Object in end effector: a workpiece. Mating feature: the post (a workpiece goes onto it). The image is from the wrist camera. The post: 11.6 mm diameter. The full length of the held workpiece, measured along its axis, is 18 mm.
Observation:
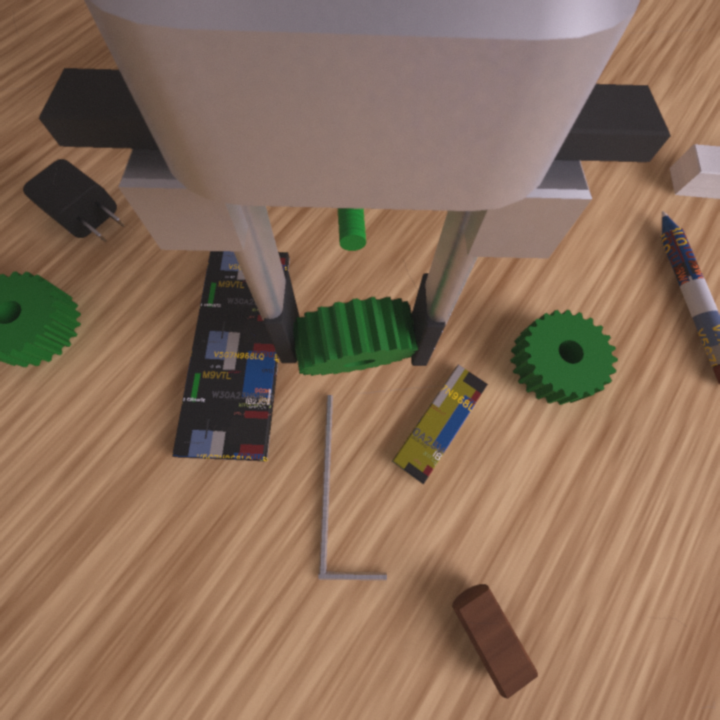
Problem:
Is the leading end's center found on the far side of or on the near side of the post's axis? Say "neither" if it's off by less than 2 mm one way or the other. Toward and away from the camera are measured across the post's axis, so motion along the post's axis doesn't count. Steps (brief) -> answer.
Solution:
Leading end at (351, 317), post at (352, 243)
Gap along the axis ≈ 37.6 mm
Pushed straight on, it lands at (345, 232)
Its miss has a component of 10.8 px to the near side
Scale that way ≈ 1.45 px/mm
Offset = 10.8 / 1.45 = 7.4 mm
Answer: near side
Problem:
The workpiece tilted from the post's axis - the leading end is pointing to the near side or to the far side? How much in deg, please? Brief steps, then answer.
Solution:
If it were straight, the workpiece would be seen about 66° from end-on
It's seen about 75° from end-on
Its tail end leans 75 - 66 = 9° to the far side, so its leading end points to the near side
Answer: near side, 9 degrees
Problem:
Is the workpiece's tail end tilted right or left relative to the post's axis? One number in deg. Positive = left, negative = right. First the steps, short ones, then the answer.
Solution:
Leading end at (351, 317)
10 mm back along its center line: (355, 342)
If it were straight, that would be at (352, 342)
The difference has a component of 3.0 px right
At about 2.68 px/mm, that's 3.0 / 2.68 = 1.1 mm
Its tail end leans asin(1.1 / 10) = 6° that way, so its leading end points left
Answer: -6
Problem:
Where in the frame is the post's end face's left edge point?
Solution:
(339, 244)
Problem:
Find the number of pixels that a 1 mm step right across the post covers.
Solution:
2.3
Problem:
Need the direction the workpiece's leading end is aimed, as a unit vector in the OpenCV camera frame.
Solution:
[-0.18, -0.97, 0.15]
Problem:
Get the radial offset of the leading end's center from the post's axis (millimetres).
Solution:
7.9 mm
